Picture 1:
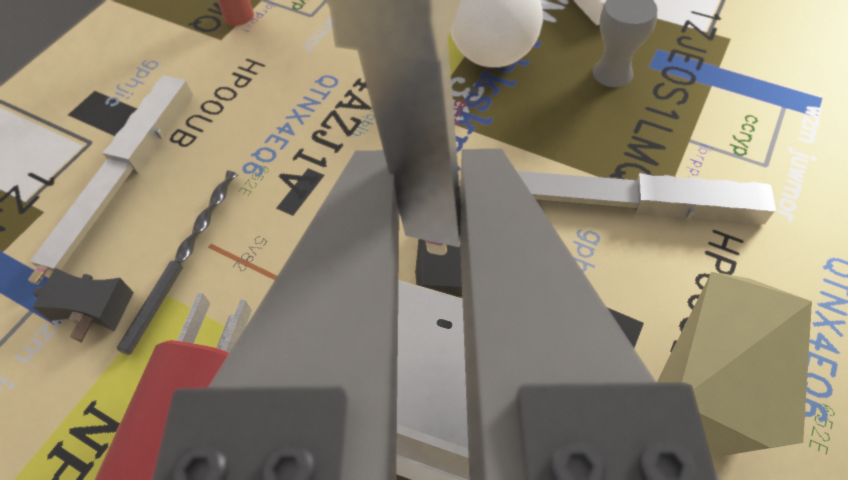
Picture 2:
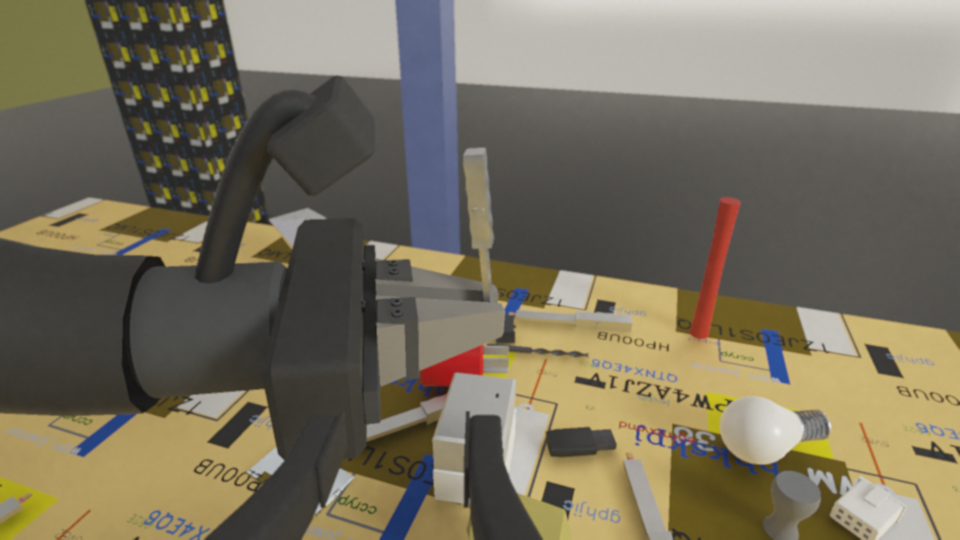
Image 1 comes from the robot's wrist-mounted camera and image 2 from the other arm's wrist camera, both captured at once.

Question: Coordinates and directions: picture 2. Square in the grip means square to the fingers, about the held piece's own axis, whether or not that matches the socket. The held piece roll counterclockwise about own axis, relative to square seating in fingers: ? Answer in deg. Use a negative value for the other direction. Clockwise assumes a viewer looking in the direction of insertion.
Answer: -16
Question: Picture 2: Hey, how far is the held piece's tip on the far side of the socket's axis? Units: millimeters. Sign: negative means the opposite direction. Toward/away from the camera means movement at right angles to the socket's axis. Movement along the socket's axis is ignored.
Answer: 0.2
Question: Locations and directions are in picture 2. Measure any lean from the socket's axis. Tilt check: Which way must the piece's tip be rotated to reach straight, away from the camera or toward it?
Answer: The tip must be rotated 2° away from the camera.
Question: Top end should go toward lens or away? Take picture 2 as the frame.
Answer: toward
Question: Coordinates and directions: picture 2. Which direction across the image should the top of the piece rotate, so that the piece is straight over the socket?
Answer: Right
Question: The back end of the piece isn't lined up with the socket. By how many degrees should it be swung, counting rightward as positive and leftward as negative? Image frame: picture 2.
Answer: +5°
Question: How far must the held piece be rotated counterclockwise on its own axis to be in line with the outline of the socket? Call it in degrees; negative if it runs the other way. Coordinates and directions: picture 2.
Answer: -3
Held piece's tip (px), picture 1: x=437, y=249
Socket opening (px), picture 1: x=444, y=323
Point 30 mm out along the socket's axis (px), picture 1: x=441, y=255
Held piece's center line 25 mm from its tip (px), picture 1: x=423, y=168
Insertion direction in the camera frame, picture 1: [0.04, 0.54, 0.84]
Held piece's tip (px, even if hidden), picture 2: x=492, y=338
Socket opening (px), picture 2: x=497, y=395
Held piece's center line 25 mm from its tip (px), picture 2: x=488, y=293
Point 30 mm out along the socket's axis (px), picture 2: x=497, y=349
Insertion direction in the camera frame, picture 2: [0.00, 0.87, 0.49]
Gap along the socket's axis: 36.6 mm
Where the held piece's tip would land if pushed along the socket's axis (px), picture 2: x=491, y=395
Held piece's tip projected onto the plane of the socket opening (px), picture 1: x=441, y=335
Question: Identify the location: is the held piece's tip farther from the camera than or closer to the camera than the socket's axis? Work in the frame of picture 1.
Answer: Closer
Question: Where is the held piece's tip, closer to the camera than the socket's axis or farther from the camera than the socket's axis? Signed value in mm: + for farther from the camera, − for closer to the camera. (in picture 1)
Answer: -2.8
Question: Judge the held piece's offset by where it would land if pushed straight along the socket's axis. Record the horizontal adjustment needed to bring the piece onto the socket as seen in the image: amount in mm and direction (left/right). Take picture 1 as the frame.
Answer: 0.8 mm right
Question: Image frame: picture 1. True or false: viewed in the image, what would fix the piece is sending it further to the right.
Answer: True
